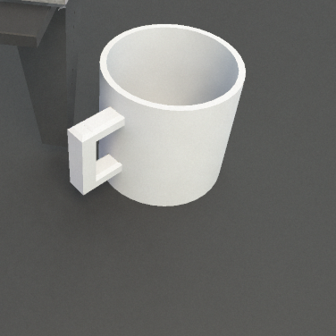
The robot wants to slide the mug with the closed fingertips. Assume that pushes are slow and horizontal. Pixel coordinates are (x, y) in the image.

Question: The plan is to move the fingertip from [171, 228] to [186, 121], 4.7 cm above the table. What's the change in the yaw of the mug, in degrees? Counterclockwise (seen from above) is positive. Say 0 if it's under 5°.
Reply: 13
